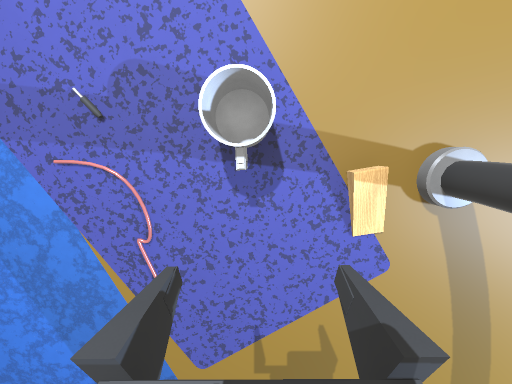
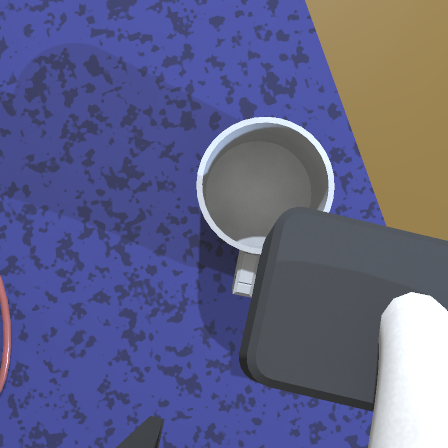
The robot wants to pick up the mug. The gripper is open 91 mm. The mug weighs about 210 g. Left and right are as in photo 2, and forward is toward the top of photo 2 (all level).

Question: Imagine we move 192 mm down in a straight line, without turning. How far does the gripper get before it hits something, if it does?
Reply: All the way
